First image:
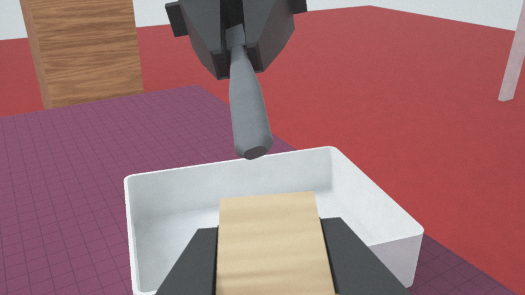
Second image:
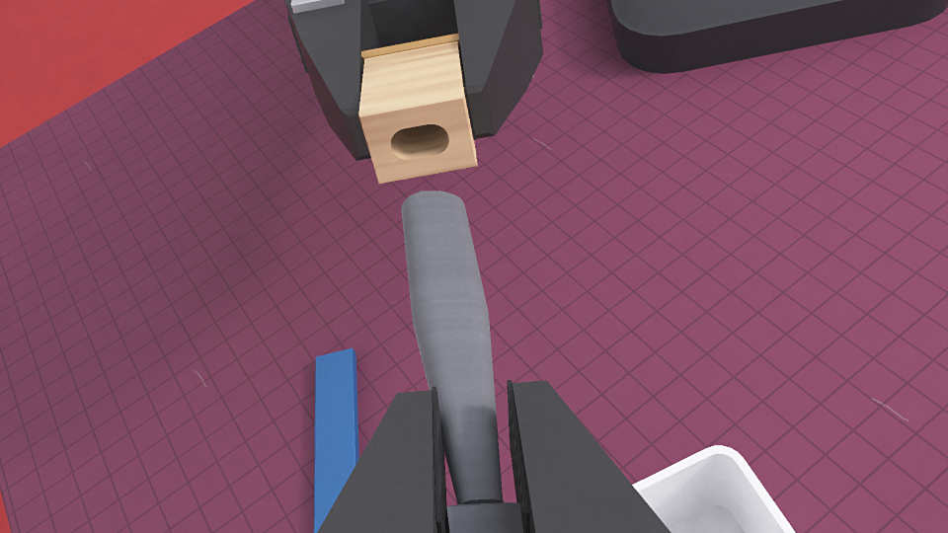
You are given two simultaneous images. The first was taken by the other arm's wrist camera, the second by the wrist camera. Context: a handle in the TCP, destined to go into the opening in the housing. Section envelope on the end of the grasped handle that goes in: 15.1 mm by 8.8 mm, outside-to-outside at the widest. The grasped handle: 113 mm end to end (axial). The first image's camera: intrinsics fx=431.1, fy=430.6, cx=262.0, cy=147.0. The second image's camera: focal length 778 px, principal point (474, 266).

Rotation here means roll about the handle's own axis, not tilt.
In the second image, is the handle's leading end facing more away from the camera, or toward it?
Away
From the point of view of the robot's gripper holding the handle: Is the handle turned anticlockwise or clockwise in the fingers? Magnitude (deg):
9° clockwise
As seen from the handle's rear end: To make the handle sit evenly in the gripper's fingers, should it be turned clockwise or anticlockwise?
Anticlockwise
